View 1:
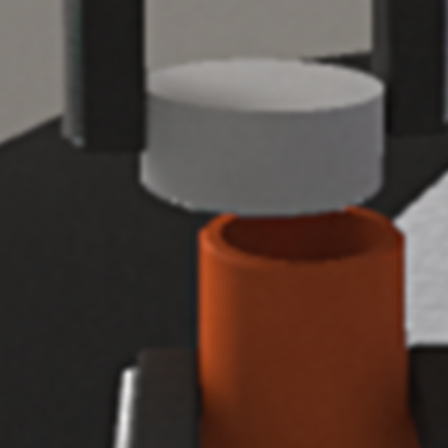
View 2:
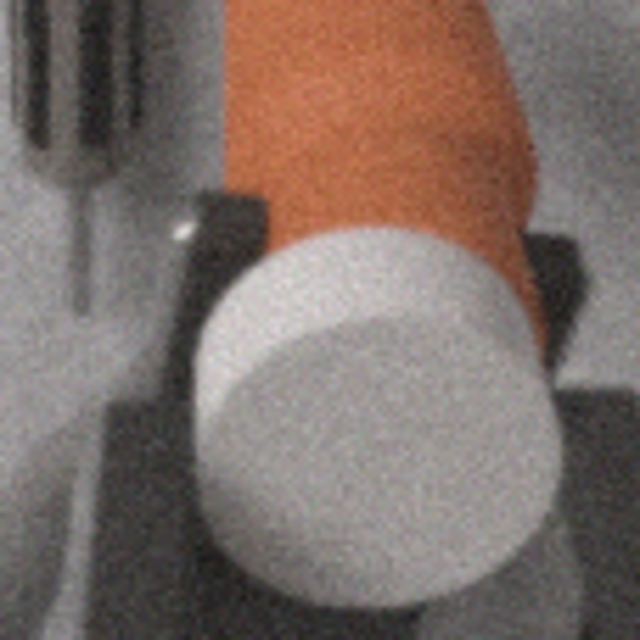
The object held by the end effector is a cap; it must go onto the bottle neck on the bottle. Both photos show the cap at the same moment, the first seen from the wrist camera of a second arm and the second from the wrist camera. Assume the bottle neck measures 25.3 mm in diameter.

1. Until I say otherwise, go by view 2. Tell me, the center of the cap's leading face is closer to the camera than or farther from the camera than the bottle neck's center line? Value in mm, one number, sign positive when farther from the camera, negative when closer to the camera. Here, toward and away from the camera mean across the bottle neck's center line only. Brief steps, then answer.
View 2: leading end at [365, 368], bottle neck at [408, 350]
View 1: leading end at [261, 177], bottle neck at [302, 231]
Let g be the gap along the axis, d the offset away from view 2's camera, and s the offset to the right in view 2
s ≈ -4.1 mm
In view 2 it looks 1.0 mm out along the axis: 0.63 g + 0.78 d + 0.02 s = 1.0
In view 1 it looks 6.4 mm out along the axis: 0.95 g - 0.29 d + 0.12 s = 6.4
Solving: g = 6.2 mm, d = -3.6 mm
Answer: -3.6
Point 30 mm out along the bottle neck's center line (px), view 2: [451, 611]
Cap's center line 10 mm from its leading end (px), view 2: [378, 450]
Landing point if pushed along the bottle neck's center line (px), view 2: [360, 323]
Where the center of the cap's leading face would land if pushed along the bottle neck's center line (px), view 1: [261, 226]
